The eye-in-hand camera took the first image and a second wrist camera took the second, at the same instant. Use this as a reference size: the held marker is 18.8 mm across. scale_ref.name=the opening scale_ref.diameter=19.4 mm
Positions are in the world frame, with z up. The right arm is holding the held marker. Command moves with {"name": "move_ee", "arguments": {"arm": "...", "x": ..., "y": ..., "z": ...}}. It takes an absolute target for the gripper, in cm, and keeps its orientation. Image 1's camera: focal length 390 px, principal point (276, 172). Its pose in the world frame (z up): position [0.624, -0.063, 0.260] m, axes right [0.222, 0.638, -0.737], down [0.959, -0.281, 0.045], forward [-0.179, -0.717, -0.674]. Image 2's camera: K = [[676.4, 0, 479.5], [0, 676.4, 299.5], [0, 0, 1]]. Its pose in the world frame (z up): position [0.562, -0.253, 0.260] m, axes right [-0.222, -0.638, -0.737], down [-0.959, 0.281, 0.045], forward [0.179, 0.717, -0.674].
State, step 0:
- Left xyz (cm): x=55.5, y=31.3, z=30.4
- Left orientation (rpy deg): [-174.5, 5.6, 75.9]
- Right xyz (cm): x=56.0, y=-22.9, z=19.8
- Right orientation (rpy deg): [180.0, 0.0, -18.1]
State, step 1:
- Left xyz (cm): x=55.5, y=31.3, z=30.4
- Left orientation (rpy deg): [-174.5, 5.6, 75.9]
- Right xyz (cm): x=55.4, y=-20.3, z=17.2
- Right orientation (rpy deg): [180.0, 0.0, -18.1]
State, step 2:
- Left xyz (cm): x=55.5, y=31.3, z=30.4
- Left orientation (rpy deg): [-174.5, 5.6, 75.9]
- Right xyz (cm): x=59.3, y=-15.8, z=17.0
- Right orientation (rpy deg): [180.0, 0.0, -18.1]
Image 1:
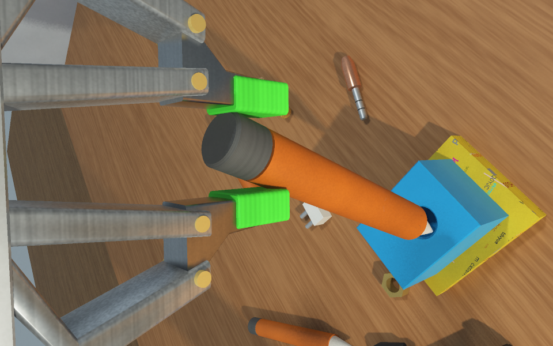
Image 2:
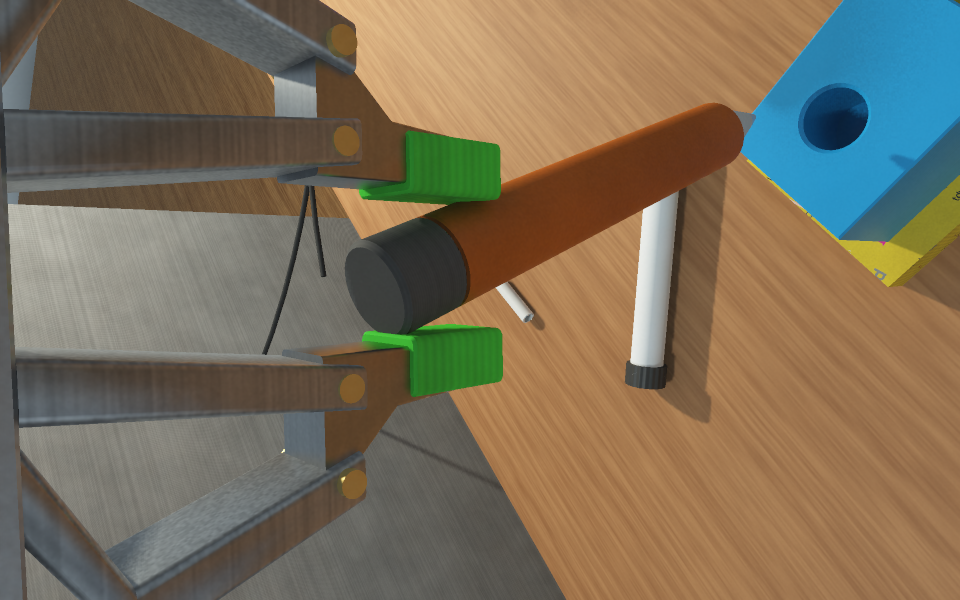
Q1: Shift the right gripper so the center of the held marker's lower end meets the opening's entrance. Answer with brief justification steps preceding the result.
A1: Now at x=59.3, y=-15.8, z=17.0
Move by x=-0.6, y=-1.5, z=-2.0
x: 59.3 - 0.6 = 58.7
y: -15.8 - 1.5 = -17.3
z: 17.0 - 2.0 = 15.0
Answer: {"name": "move_ee", "arguments": {"arm": "right", "x": 58.7, "y": -17.3, "z": 15.0}}
